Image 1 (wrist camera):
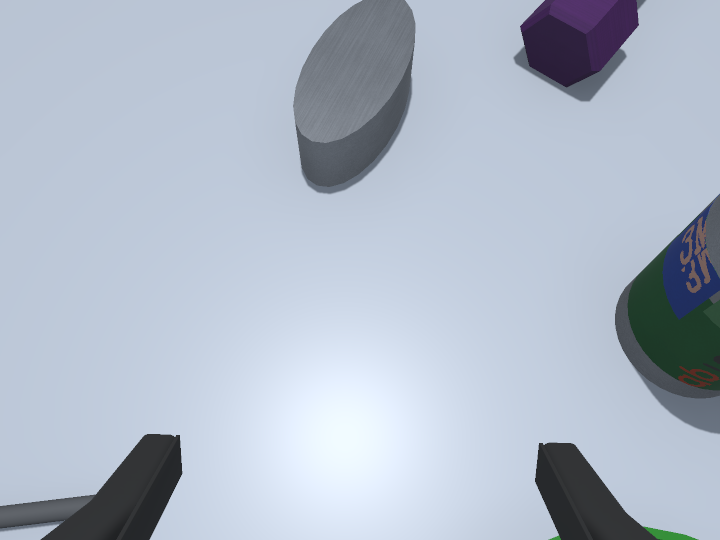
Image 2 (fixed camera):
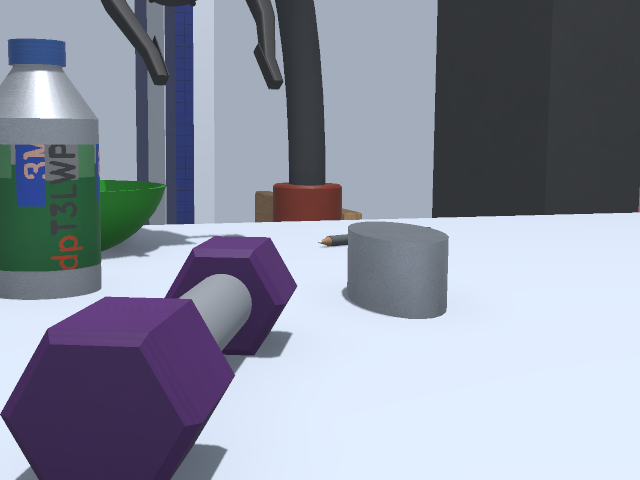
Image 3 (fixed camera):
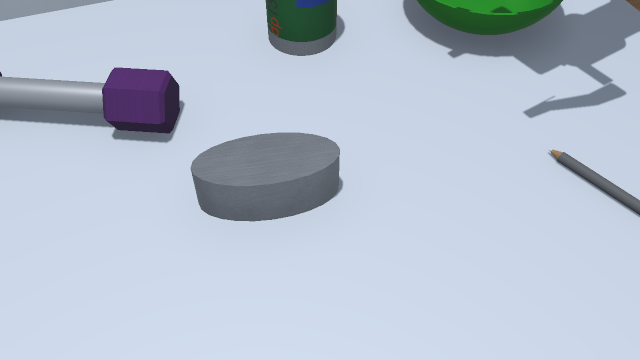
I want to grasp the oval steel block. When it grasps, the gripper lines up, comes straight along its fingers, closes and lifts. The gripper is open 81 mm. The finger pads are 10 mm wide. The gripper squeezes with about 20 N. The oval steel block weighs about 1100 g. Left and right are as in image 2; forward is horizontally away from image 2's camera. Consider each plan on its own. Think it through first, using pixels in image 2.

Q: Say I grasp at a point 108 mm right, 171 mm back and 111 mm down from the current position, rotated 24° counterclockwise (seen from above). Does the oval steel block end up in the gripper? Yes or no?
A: Open fingertips: (350, 290) and (425, 270)
Their height above the table: 12 mm
Way in: a finger hits the oval steel block at (388, 222).
Answer: No

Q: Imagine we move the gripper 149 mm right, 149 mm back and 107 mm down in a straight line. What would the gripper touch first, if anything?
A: Path of the gripper's tip: (221, 82) to (460, 266)
Height above the table: 123 mm to 16 mm
After 191 mm, a finger hits the oval steel block at (348, 226).
Answer: The oval steel block

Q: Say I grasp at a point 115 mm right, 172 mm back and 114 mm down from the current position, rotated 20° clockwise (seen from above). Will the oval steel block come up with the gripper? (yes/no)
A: Open fingertips: (328, 288) and (473, 284)
Their height above the table: 9 mm
Way in: clear.
The fingers overlap it by 42 mm from their tips.
Width at the pads: 48 mm
Once gripped, the pads press on it head-on.
Weight: about 1100 g
Center of mass: (395, 265)
The pads can hold that.
Answer: yes

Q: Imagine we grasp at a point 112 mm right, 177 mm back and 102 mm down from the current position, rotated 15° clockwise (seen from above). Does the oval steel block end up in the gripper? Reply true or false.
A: Open fingertips: (325, 267) and (468, 262)
Their height above the table: 21 mm
Way in: clear.
The fingers overlap it by 26 mm from their tips.
Width at the pads: 48 mm
Once gripped, the pads press on it head-on.
Weight: about 1100 g
Center of mass: (395, 265)
The pads can hold that.
Answer: true
